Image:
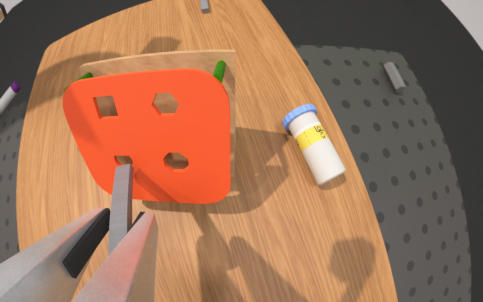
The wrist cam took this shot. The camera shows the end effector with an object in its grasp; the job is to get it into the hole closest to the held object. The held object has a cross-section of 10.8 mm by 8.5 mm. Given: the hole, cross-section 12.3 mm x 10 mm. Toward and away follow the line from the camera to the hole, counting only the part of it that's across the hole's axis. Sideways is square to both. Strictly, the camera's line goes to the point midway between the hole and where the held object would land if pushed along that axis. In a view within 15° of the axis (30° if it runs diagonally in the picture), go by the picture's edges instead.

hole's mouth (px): (123, 161)
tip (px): (124, 169)
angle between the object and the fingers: 26°
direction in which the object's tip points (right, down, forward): [-0.33, -0.59, 0.74]
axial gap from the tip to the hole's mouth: 4 mm
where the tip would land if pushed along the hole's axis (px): (127, 164)
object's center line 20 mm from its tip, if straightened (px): (111, 195)
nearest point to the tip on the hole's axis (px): (120, 165)
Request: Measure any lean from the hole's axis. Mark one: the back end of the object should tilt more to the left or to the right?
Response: left
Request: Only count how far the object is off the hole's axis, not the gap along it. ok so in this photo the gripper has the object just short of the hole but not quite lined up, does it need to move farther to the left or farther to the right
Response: farther to the left
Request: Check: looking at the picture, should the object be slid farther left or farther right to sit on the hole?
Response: Farther left
